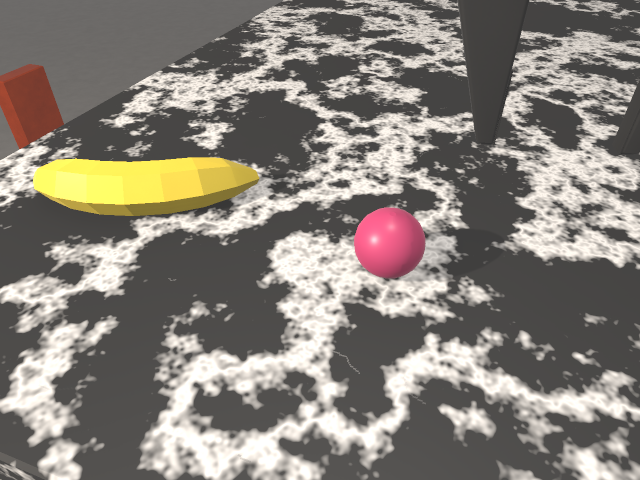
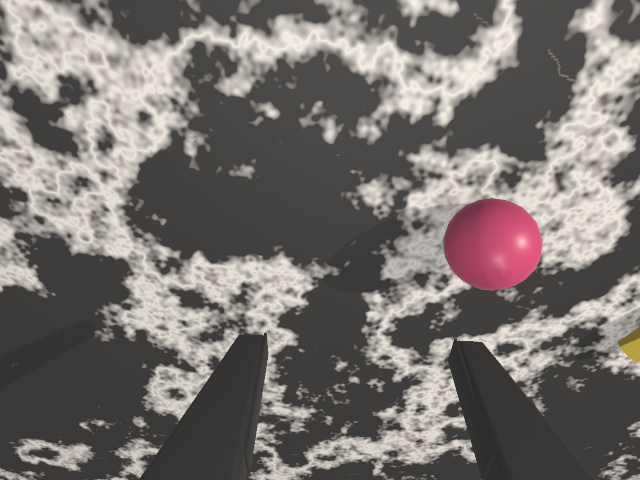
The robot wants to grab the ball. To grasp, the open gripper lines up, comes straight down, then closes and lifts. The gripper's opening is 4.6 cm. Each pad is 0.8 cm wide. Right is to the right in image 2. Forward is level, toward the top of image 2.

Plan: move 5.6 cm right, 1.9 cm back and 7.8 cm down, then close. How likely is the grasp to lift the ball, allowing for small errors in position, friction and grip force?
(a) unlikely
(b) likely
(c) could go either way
b

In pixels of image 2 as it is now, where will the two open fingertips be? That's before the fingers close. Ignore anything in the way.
(424, 235) and (531, 238)

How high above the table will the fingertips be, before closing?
1.0 cm
